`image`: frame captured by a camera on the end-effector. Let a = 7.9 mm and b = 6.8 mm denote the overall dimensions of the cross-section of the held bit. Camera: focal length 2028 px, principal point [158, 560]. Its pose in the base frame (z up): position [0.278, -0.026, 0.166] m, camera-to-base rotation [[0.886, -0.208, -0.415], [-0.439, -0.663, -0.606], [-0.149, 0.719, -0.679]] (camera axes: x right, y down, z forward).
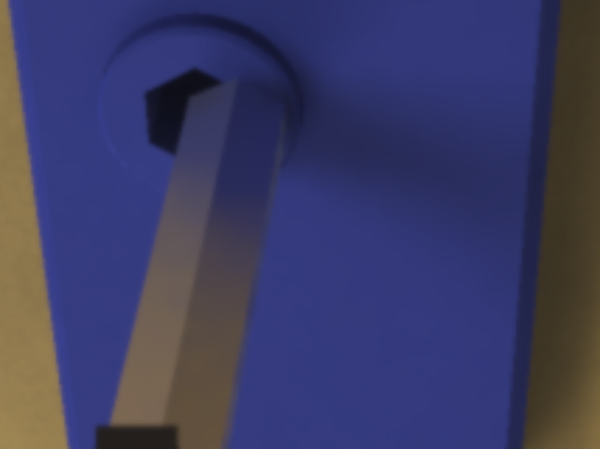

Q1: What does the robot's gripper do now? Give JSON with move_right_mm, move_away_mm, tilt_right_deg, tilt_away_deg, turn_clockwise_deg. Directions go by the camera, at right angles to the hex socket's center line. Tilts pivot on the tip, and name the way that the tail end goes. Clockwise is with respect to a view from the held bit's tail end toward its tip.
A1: {"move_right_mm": -2.8, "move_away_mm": 0.8, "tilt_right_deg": 0, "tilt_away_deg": 0, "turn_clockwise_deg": -4}
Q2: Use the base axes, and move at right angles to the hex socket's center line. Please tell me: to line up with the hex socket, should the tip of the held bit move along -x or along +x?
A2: -x
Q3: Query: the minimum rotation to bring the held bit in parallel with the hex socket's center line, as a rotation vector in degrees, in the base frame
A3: [0, 0, 0]
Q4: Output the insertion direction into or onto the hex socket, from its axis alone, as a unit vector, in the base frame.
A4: [0.00, 0.00, -1.00]
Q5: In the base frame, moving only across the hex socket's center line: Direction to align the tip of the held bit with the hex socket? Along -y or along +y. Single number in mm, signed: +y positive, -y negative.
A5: 1.0
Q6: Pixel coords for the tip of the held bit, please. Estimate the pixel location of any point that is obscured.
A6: [237, 120]
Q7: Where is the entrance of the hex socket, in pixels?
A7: [198, 119]
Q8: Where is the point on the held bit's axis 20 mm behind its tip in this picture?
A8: [200, 296]
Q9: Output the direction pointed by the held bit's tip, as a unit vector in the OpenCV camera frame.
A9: [0.15, -0.72, 0.68]
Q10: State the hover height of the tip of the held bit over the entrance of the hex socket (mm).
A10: 0.1
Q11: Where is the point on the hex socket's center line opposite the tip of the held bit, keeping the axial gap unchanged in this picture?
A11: [197, 120]
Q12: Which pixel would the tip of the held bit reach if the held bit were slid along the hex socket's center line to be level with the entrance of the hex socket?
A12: [237, 119]
